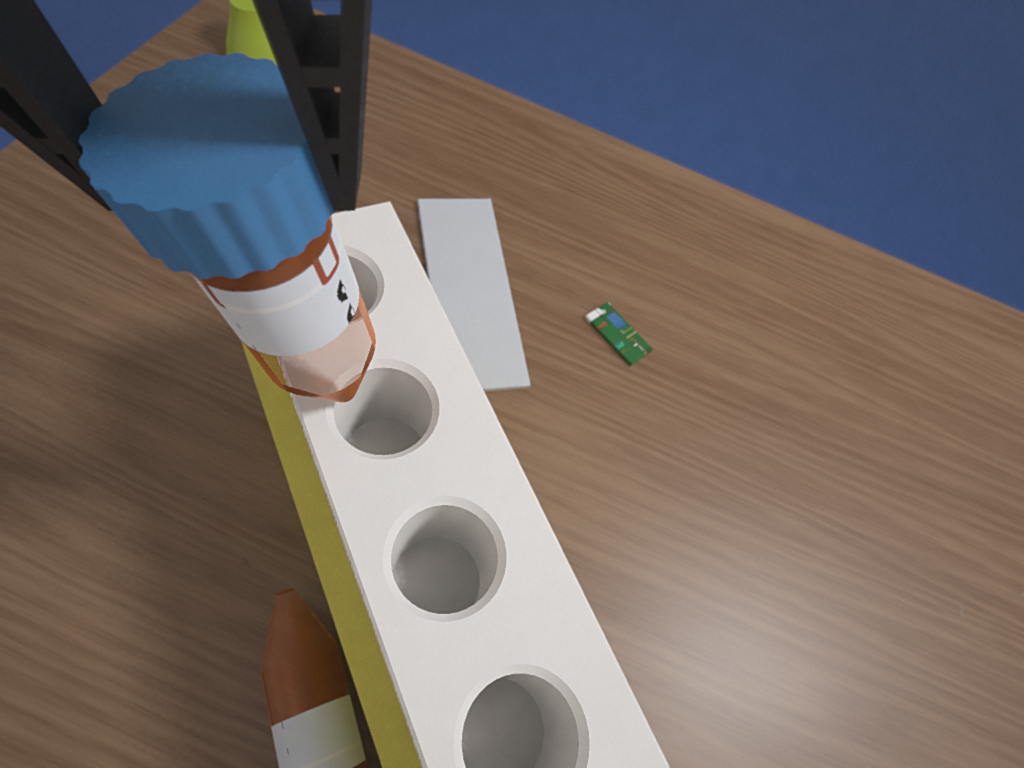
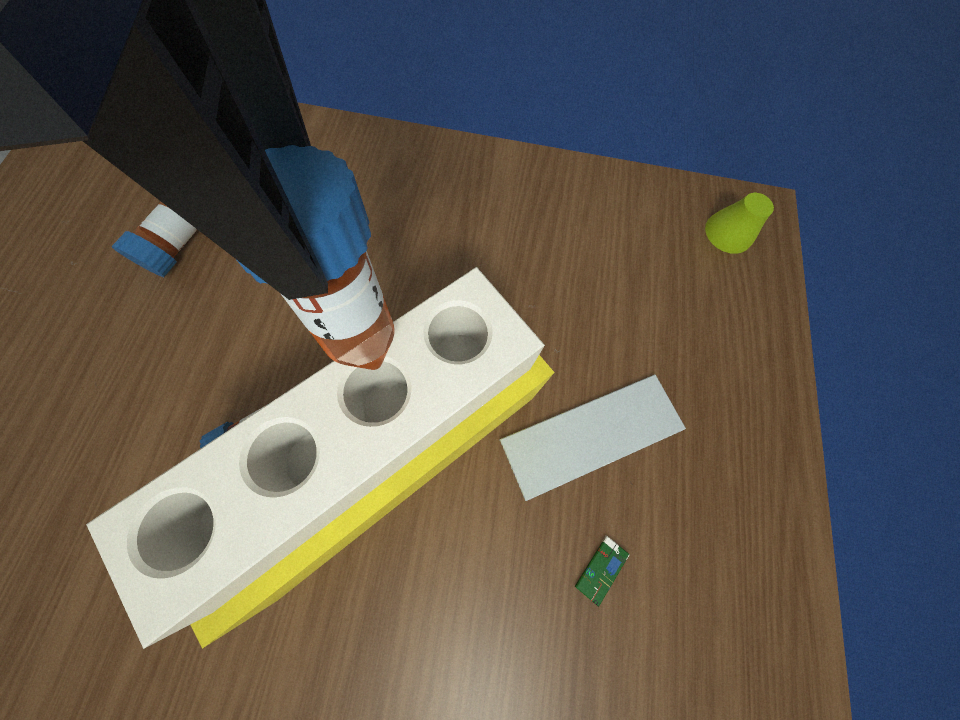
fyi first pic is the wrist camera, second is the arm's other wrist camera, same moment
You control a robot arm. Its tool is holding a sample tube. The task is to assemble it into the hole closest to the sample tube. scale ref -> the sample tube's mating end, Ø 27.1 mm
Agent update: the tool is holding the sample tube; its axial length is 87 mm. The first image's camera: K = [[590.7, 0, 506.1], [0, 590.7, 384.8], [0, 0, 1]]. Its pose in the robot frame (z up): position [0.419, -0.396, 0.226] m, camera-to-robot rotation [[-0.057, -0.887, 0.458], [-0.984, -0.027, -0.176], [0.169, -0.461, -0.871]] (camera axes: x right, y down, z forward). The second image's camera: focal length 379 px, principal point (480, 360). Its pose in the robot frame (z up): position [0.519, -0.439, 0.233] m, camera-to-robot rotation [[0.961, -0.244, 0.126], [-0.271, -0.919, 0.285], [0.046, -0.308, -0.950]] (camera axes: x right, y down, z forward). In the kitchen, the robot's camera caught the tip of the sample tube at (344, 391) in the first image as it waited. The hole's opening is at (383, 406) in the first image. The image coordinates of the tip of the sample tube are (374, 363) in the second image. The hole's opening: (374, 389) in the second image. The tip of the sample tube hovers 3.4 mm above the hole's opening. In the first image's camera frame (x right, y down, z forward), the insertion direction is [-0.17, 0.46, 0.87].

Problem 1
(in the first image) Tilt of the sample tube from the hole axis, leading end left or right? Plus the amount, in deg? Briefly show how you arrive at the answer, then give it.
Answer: Leading end at (344, 391)
50 mm back along its center line: (283, 280)
If it were straight, that would be at (326, 281)
The difference has a component of 43.3 px left
At about 5.16 px/mm, that's 43.3 / 5.16 = 8.4 mm
Its top leans asin(8.4 / 50) = 10° that way, so its leading end points right
So: 10 deg right
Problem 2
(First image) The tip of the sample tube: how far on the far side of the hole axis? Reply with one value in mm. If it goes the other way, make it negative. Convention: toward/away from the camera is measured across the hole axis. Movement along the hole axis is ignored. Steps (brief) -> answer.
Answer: The first image: leading end at (344, 391), hole at (383, 406)
The second image: leading end at (374, 363), hole at (374, 389)
Let g be the gap along the axis, d the offset away from the first image's camera, and s the offset to the right in the first image
s ≈ -10.3 mm
In the first image it looks 4.6 mm out along the axis: 0.43 g + 0.9 d + 0.06 s = 4.6
In the second image it looks 8.7 mm out along the axis: 0.32 g - 0.35 d - 0.88 s = 8.7
Solving: g = 3.4 mm, d = 4.2 mm
So: +4.2
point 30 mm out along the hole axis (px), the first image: (382, 353)
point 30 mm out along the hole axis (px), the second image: (356, 370)
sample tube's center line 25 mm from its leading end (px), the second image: (357, 332)
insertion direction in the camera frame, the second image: [-0.05, 0.31, 0.95]
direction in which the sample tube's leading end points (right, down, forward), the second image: [0.00, 0.46, 0.89]
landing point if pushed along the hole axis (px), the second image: (376, 365)
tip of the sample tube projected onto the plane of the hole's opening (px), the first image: (345, 397)
